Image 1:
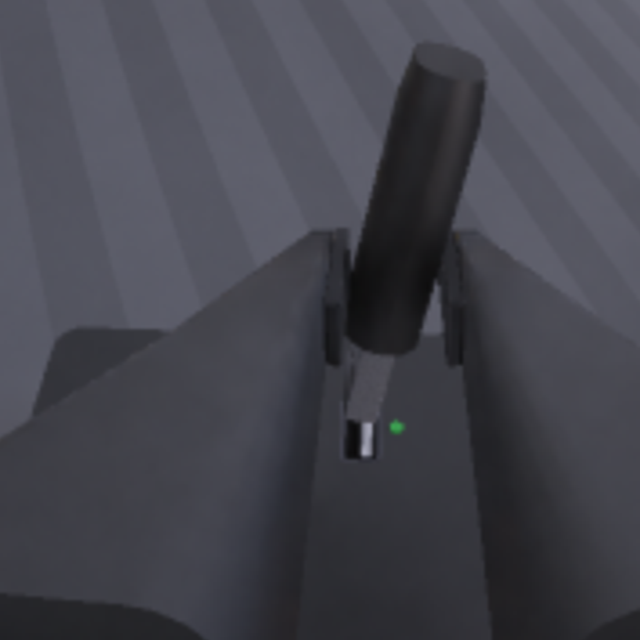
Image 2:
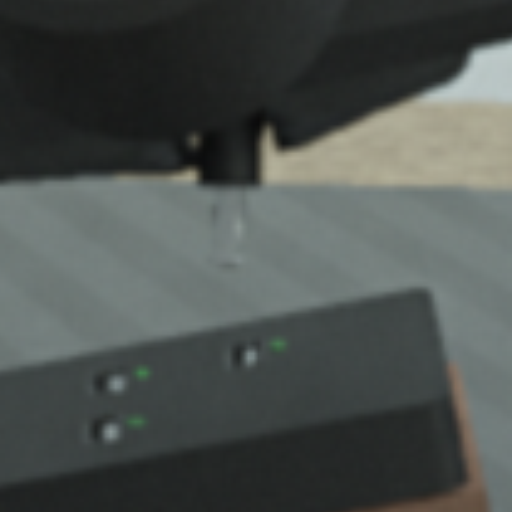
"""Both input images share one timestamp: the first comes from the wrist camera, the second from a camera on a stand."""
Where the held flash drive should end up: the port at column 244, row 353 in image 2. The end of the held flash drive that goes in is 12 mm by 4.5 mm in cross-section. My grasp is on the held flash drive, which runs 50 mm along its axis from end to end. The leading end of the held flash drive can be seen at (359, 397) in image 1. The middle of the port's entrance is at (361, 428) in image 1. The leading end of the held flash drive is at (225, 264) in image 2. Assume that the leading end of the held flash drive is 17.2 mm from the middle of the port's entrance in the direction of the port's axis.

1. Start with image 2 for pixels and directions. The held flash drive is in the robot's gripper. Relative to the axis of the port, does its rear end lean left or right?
right
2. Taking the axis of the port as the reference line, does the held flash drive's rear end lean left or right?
right
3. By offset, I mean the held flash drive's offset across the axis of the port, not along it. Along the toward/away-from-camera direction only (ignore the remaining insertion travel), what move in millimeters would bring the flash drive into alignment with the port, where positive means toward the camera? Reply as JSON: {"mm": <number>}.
{"mm": -9.5}
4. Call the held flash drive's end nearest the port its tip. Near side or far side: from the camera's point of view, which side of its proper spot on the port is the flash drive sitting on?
Near side
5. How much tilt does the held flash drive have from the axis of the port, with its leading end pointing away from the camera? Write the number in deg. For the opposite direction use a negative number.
-12
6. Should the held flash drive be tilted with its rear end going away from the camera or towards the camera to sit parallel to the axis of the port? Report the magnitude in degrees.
towards, 12 deg
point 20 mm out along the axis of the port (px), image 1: (358, 336)
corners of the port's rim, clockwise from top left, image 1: (346, 398), (378, 398), (377, 459), (343, 459)
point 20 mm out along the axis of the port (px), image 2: (220, 234)
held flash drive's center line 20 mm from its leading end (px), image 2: (231, 135)
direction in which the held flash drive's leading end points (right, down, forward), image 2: [-0.03, 0.99, 0.13]
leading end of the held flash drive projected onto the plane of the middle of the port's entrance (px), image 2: (246, 368)
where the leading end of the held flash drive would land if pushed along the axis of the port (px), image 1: (361, 475)
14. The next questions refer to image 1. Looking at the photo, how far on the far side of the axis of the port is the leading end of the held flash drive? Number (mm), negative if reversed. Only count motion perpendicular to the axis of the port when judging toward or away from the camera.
-9.5
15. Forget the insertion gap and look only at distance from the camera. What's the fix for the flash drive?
Move it away from the camera.
